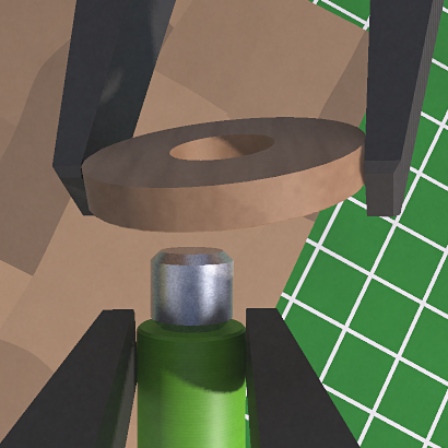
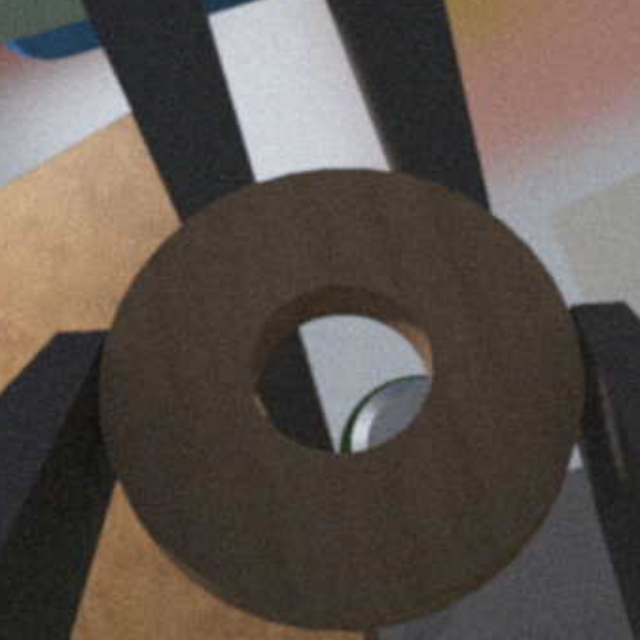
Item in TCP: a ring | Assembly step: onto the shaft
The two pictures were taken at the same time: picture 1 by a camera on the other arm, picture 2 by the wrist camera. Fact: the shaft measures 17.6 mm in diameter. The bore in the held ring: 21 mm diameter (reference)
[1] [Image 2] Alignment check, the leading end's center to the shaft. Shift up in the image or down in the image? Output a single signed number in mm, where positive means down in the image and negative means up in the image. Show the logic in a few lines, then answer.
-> Leading end at (342, 393), shaft at (418, 444)
Gap along the axis ≈ 14.2 mm
Pushed straight on, it lands at (350, 409)
Its miss has a component of 35.4 px up in the image
Scale that way ≈ 7.73 px/mm
Offset = 35.4 / 7.73 = 4.6 mm
=> 4.6
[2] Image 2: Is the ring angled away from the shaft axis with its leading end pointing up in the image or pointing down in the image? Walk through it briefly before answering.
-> Leading end at (342, 393)
10 mm back along its center line: (340, 357)
If it were straight, that would be at (336, 380)
The difference has a component of 23.9 px up in the image
At about 8.83 px/mm, that's 23.9 / 8.83 = 2.7 mm
Its back end leans asin(2.7 / 10) = 16° that way, so its leading end points down in the image
=> Down
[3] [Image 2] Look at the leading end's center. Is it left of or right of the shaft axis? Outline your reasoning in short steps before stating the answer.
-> Leading end at (342, 393), shaft at (418, 444)
Gap along the axis ≈ 14.2 mm
Pushed straight on, it lands at (350, 409)
Its miss has a component of 68.2 px left
Scale that way ≈ 7.63 px/mm
Offset = 68.2 / 7.63 = 8.9 mm
=> Left
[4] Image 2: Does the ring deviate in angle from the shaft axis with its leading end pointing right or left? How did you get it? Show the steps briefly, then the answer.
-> Leading end at (342, 393)
10 mm back along its center line: (340, 357)
If it were straight, that would be at (336, 380)
The difference has a component of 3.2 px right
At about 8.83 px/mm, that's 3.2 / 8.83 = 0.4 mm
Its back end leans asin(0.4 / 10) = 2° that way, so its leading end points left
=> Left
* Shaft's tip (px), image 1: (191, 250)
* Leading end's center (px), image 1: (226, 184)
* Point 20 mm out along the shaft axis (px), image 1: (192, 156)
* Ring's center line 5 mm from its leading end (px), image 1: (223, 160)
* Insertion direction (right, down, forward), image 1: [-0.01, 1.00, 0.07]
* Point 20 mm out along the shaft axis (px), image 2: (417, 425)
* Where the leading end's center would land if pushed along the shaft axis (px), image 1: (225, 254)
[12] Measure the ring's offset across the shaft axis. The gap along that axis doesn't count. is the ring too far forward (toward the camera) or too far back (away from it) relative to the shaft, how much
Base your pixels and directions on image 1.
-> too far forward, 7.1 mm
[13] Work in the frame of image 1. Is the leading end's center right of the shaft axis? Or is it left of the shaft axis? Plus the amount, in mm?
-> Right, 7.1 mm
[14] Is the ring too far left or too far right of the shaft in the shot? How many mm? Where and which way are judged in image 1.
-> Right, 7.1 mm
